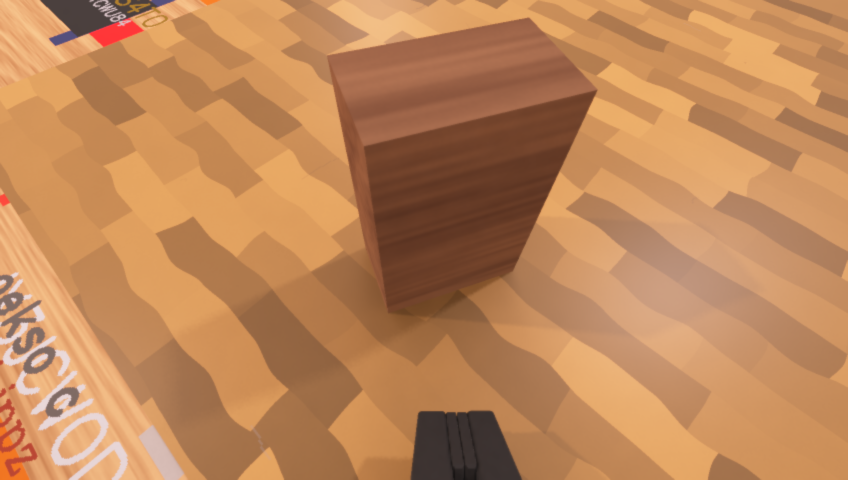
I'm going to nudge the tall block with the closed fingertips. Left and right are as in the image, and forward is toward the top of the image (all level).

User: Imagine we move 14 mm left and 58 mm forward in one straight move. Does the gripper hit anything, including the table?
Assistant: Yes

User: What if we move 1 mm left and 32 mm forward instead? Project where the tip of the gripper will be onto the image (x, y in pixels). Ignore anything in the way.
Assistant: (445, 318)

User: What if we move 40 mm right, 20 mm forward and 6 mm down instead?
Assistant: (590, 368)

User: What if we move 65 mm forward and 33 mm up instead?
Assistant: (456, 150)
